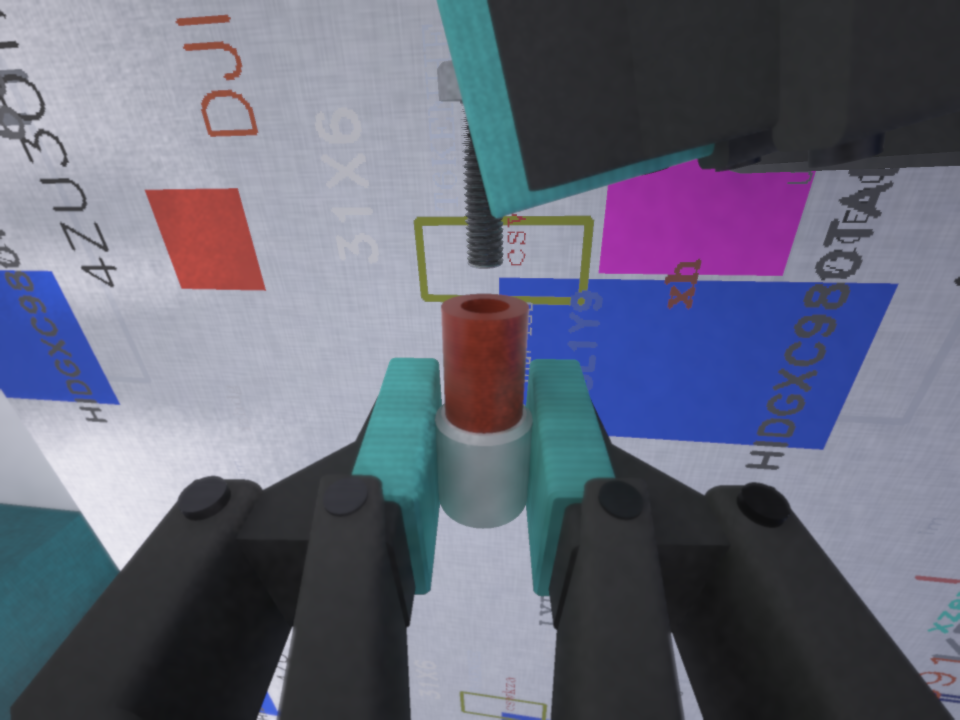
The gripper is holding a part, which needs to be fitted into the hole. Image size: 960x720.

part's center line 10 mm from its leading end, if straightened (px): [486, 197]
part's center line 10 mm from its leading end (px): [483, 198]

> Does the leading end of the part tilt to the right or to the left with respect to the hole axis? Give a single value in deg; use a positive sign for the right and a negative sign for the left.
+2

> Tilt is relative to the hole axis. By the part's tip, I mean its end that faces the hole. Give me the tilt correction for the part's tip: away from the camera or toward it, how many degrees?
Toward the camera, 6°
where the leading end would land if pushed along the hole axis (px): [485, 281]

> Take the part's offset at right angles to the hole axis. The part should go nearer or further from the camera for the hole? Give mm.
Nearer, 13.4 mm.

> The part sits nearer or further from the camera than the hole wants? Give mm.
Further, 13.4 mm.
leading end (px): [485, 263]
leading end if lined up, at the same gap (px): [485, 284]
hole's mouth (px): [485, 305]
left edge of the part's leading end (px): [467, 264]
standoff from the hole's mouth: 2.9 mm
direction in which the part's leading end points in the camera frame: [0.03, 0.86, 0.51]
